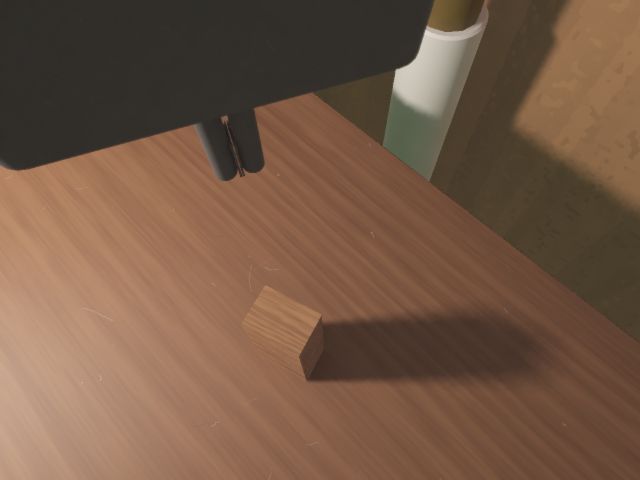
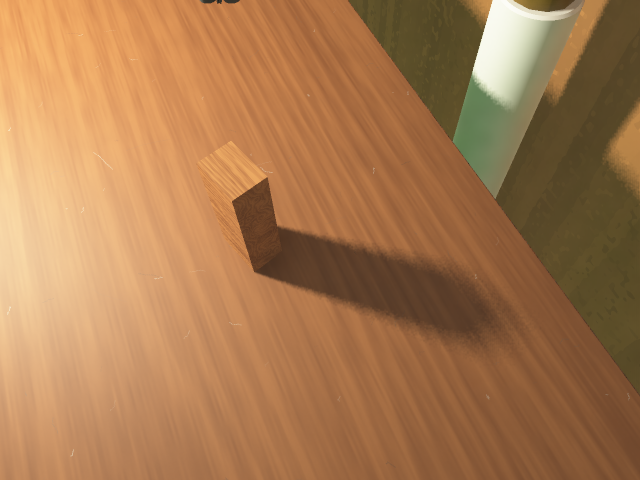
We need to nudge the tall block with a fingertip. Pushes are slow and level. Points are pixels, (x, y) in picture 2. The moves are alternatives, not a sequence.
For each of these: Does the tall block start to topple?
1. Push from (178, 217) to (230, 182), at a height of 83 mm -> Yes.
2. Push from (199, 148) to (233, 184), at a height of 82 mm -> Yes.
